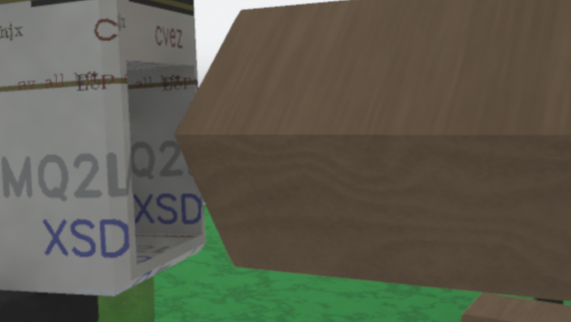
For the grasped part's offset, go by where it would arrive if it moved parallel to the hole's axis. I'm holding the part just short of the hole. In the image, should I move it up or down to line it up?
down
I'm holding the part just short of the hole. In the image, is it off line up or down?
up
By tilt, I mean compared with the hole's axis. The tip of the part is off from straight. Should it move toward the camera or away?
toward
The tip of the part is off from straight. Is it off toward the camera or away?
away
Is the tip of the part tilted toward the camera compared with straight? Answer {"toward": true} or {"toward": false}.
{"toward": false}
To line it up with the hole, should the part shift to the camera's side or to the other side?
the camera's side
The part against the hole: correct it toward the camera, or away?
toward the camera
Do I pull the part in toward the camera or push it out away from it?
Pull it in toward the camera, 7.0 mm.
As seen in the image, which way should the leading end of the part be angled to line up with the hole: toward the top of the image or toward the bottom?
bottom
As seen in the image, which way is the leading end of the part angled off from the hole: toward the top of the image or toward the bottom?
top
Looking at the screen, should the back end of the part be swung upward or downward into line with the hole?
upward
